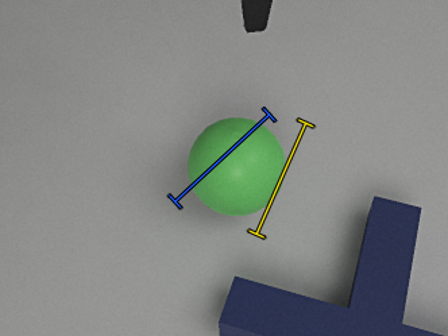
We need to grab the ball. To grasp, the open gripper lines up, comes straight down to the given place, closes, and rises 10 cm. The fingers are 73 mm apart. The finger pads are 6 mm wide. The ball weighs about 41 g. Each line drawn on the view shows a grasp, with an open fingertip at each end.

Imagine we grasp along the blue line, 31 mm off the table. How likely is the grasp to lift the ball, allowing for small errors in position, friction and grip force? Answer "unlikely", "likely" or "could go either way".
likely
